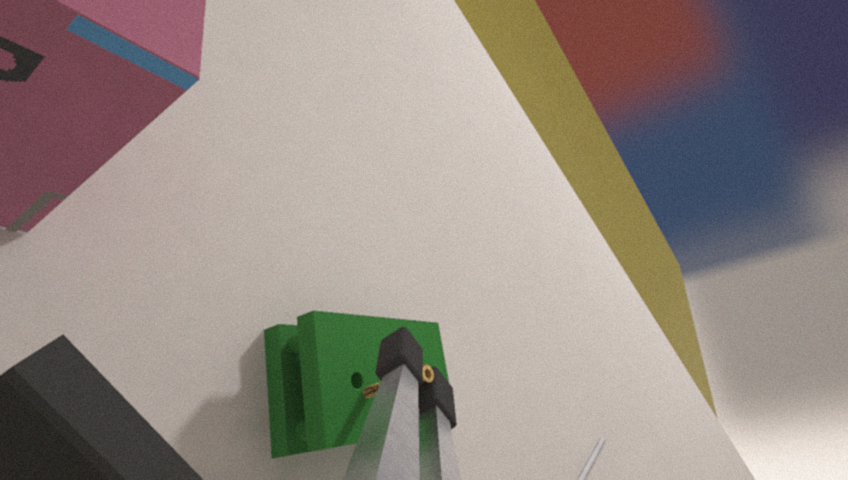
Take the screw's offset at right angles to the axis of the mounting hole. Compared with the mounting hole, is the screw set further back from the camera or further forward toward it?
Further back
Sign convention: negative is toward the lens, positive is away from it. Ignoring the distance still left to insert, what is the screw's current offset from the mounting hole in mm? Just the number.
2
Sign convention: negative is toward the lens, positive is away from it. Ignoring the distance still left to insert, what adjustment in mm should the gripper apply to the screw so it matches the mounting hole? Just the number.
-2
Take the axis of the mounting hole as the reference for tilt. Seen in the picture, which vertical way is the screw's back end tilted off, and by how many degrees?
Up, 2.5°
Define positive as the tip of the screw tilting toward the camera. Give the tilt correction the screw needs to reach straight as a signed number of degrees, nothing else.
4.4
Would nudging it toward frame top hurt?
No
